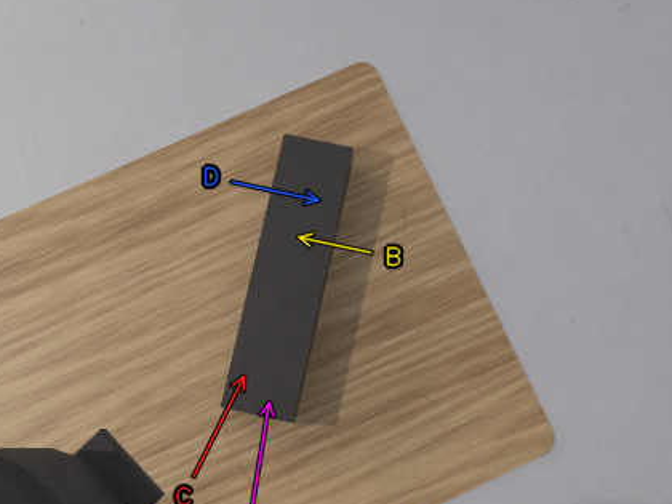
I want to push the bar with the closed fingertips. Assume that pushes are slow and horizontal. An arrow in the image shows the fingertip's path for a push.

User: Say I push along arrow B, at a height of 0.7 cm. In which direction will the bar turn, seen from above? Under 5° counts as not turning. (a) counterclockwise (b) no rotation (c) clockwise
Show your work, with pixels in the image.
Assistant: The push goes from (371, 252) to (299, 237).
In the image, it goes mostly left.
The center of mass is at (289, 279).
The push's line passes above the center of mass.
Pushing left, above the center of mass, turns it counterclockwise.
Answer: a
